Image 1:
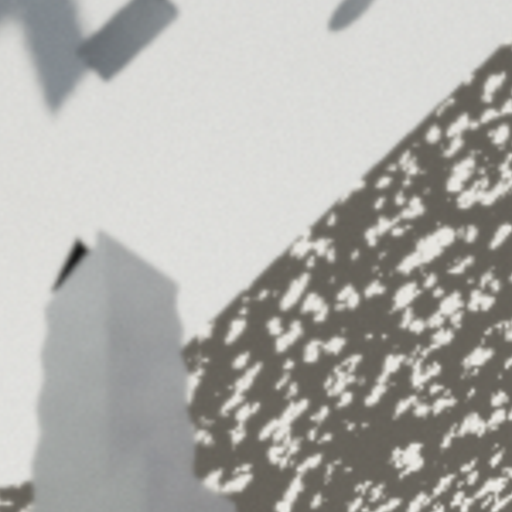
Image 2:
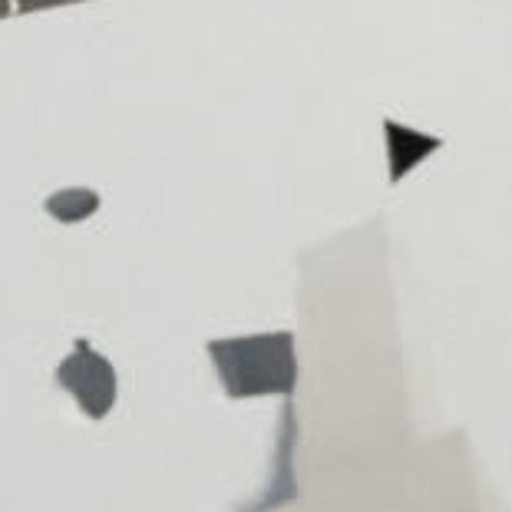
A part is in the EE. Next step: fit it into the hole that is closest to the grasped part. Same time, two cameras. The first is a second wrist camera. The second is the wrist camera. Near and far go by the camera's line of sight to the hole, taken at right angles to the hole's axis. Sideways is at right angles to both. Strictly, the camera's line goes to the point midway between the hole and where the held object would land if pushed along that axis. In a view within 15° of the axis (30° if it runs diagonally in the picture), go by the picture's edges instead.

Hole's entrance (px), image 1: (78, 265)
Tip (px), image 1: (110, 254)
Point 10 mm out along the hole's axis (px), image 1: (141, 343)
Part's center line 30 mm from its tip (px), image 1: (113, 478)
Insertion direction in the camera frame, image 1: [-0.50, -0.50, 0.71]
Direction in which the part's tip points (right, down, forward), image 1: [0.00, -0.29, 0.96]
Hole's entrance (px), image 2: (406, 148)
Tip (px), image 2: (355, 229)
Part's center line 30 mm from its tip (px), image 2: (374, 441)
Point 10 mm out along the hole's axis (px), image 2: (371, 131)
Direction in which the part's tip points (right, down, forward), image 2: [0.00, -0.29, 0.96]
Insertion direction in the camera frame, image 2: [0.34, 0.20, 0.92]
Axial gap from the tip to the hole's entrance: 7.1 mm
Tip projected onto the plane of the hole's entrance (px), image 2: (381, 236)
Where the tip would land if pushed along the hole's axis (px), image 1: (65, 201)
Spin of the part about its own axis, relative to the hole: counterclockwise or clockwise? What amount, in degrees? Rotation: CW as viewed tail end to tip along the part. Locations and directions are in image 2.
Counterclockwise, 15°
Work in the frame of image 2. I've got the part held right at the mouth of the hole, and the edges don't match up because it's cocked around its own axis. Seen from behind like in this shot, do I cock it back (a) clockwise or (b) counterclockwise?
a
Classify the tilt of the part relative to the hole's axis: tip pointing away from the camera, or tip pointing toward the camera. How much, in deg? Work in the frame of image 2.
Away, 29°
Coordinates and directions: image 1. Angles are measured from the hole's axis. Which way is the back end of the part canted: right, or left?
It's canted left.
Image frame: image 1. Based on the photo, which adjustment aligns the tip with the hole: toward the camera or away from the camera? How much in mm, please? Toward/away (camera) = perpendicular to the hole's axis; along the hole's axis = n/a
Away, 7.1 mm
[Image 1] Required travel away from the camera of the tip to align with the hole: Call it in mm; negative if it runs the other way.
7.1
